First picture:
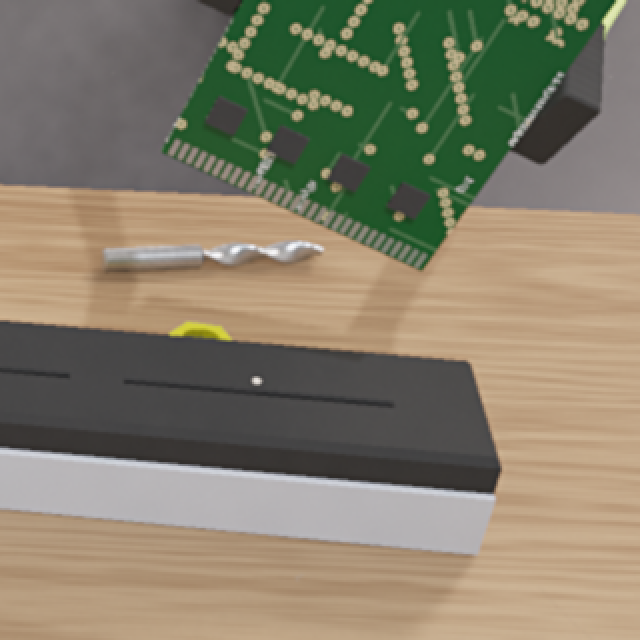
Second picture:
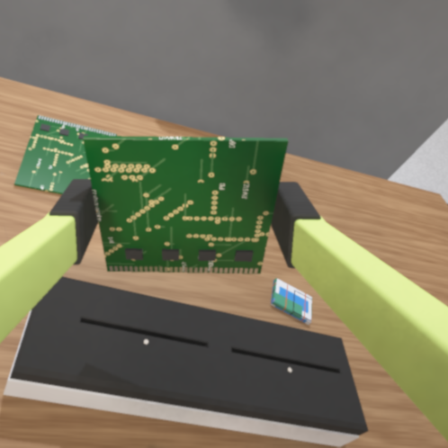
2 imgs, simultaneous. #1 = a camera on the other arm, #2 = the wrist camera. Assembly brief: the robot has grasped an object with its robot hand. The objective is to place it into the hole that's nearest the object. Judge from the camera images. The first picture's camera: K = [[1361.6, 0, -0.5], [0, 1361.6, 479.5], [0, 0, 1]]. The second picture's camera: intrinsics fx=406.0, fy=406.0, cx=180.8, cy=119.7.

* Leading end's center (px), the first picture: [293, 211]
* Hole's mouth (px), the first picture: [257, 392]
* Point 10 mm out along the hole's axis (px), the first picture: [263, 355]
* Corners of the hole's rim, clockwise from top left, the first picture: [127, 378], [388, 401], [389, 406], [126, 382]
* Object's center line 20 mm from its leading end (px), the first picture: [344, 130]
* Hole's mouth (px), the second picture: [146, 332]
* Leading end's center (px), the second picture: [183, 271]
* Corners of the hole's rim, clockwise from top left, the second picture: [83, 317], [206, 342], [206, 346], [82, 321]
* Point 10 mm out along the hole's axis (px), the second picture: [153, 322]
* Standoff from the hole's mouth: 4.78 cm
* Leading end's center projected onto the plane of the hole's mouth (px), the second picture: [146, 324]
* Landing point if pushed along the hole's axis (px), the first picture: [259, 400]

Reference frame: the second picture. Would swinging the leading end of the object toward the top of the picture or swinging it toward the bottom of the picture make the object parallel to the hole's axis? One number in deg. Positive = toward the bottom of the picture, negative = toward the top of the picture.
-1

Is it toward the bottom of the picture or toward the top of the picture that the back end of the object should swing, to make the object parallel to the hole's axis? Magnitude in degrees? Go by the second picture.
1° down

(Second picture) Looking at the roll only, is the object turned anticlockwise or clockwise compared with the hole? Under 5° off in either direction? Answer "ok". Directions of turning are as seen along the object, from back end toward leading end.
ok

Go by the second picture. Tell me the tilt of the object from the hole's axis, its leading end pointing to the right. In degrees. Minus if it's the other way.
21

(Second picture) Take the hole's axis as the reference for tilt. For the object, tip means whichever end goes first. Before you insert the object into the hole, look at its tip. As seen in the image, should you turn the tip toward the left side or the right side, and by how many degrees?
The left side, 21 degrees

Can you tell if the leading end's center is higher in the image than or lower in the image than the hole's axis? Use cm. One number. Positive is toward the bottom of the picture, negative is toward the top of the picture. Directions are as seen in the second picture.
-0.35

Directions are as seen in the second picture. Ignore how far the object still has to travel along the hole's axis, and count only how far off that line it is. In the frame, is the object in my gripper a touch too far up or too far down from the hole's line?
up

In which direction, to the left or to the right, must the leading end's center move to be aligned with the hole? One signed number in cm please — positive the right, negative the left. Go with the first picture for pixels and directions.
-0.08

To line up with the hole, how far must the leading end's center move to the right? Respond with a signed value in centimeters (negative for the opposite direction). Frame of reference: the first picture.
-0.08
